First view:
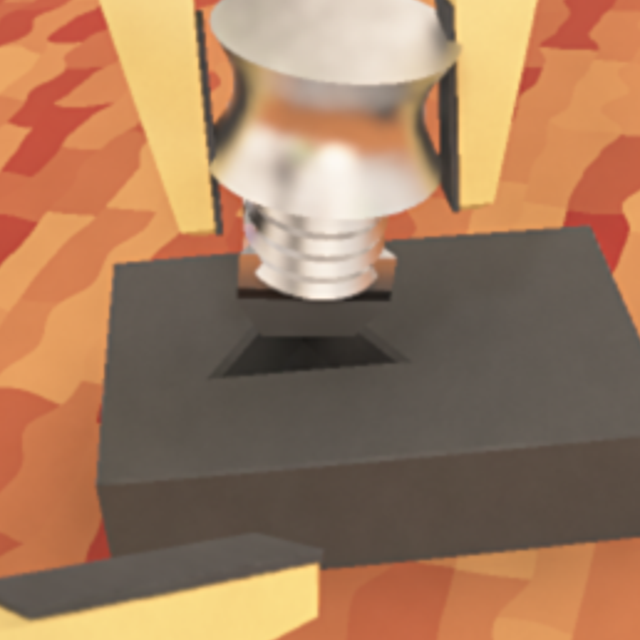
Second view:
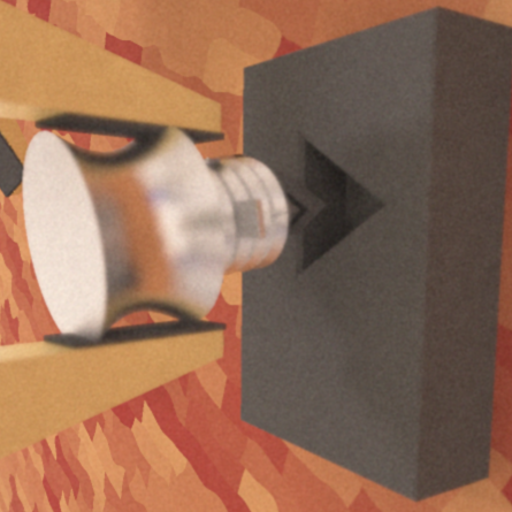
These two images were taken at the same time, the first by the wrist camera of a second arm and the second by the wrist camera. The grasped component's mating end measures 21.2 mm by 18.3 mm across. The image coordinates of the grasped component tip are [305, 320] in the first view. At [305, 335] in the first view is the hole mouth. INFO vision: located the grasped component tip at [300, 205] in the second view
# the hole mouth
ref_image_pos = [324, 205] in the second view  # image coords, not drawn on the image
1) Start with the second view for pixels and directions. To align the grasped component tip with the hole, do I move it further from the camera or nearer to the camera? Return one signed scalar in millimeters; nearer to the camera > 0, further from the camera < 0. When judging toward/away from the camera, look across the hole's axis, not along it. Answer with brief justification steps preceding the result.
The second view: tip at [300, 205], hole at [324, 205]
The first view: tip at [305, 320], hole at [305, 335]
Let g be the gap along the axis, d the offset away from the second view's camera, and s the offset downward in the second view
s ≈ 0.1 mm
In the second view it looks 4.5 mm out along the axis: 0.77 g + 0.64 d = 4.5
In the first view it looks 2.2 mm out along the axis: 0.81 g - 0.58 d = 2.2
Solving: g = 4.2 mm, d = 2.0 mm
Final answer: 2.0
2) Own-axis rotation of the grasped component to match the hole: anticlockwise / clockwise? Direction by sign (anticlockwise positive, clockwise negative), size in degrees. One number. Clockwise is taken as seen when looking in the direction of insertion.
-2
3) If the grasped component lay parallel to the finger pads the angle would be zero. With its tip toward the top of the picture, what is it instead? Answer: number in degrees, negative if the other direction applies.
8
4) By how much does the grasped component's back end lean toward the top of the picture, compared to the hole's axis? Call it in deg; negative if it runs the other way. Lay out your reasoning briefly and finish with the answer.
Tip at [300, 205]
30 mm back along its center line: [153, 228]
If it were straight, that would be at [151, 202]
The difference has a component of 26.4 px toward the bottom of the picture
At about 6.29 px/mm, that's 26.4 / 6.29 = 4.2 mm
Its back end leans asin(4.2 / 30) = 8° that way, so its tip points toward the top of the picture
Final answer: -8
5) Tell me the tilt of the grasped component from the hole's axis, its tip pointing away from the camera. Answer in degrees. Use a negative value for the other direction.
0
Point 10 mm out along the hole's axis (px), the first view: [301, 278]
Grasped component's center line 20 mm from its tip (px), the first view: [317, 199]
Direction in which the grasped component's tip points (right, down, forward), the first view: [-0.13, 0.79, 0.60]
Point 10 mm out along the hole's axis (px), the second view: [281, 204]
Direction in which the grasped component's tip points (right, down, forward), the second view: [0.81, -0.20, 0.54]
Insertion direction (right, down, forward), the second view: [0.82, -0.07, 0.57]
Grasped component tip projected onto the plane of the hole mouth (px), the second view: [317, 206]
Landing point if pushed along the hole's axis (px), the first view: [306, 343]
